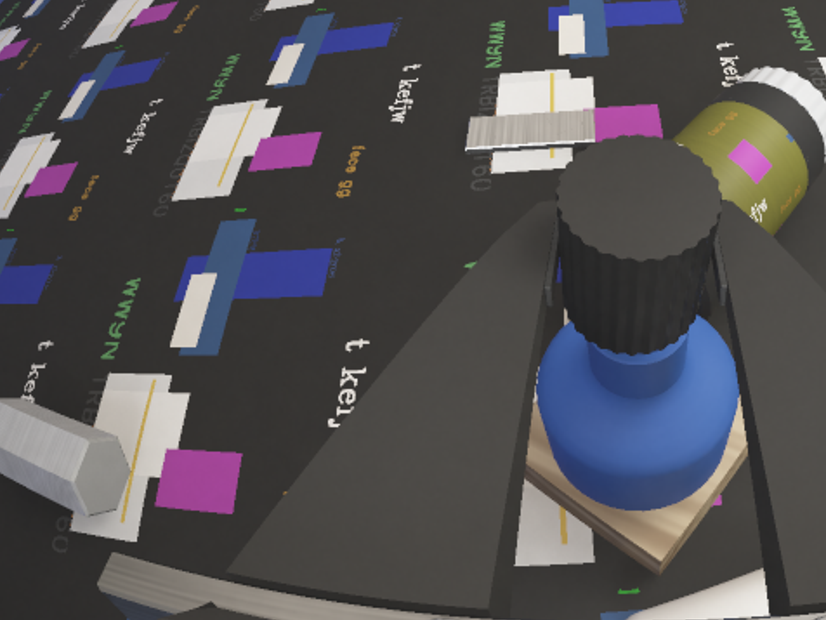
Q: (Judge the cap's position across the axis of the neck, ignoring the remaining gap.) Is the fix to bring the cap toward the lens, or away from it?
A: Away from the lens, 1 mm.
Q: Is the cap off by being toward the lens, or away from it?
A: Toward the lens, 1 mm.
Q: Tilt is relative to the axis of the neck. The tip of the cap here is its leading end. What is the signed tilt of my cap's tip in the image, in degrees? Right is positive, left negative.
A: -3°
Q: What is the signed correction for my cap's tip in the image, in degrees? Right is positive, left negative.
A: 3°
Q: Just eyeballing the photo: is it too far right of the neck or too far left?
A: It's too far left.
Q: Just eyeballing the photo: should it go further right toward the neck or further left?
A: It should go further right.
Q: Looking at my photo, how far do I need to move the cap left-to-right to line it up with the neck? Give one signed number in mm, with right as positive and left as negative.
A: +1 mm
